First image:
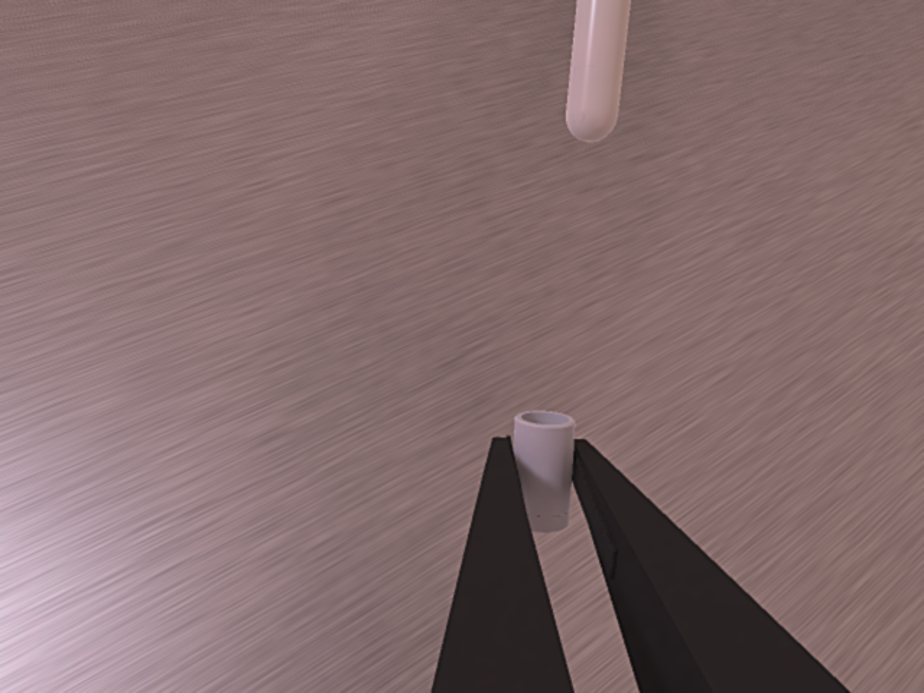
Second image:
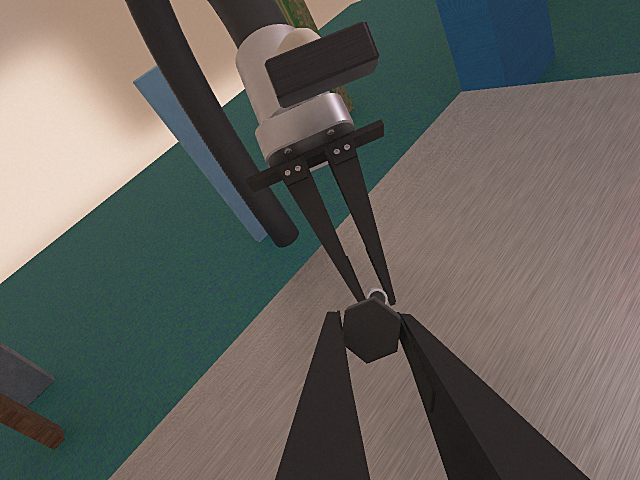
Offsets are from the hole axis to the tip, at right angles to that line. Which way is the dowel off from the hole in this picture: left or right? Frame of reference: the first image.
right
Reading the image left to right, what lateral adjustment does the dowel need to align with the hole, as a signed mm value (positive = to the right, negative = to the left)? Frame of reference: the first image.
-6.2 mm
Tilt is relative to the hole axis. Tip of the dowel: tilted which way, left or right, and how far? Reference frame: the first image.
2.7° to the left
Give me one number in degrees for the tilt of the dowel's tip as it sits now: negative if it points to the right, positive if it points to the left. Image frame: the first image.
+2.7°
